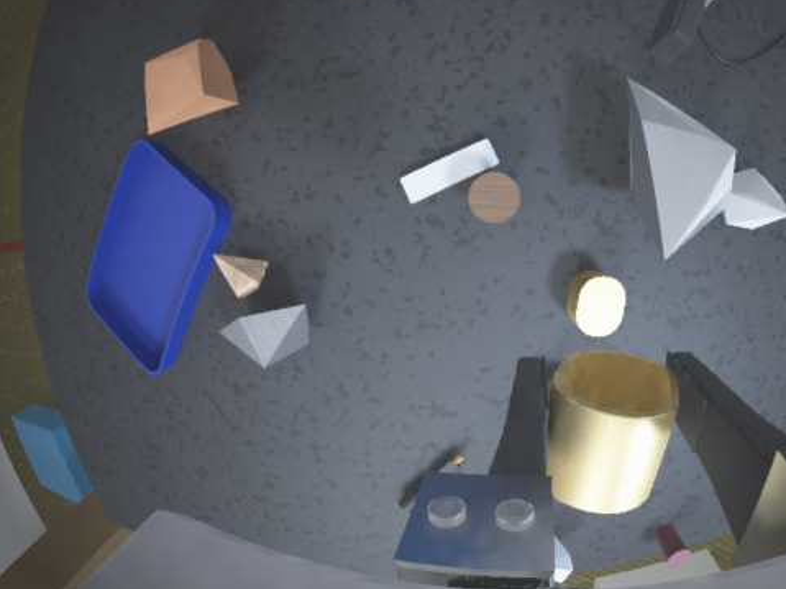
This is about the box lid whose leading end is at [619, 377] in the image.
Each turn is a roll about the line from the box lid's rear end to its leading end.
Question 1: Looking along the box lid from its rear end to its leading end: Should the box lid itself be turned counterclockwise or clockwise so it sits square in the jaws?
Clockwise
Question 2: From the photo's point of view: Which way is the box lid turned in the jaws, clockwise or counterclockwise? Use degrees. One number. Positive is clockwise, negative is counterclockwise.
+18.8
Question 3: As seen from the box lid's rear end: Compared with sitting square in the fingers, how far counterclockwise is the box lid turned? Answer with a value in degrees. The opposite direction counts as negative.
+18.8
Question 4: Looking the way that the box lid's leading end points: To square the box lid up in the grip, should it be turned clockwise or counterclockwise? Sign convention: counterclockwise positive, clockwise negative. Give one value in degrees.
-18.8
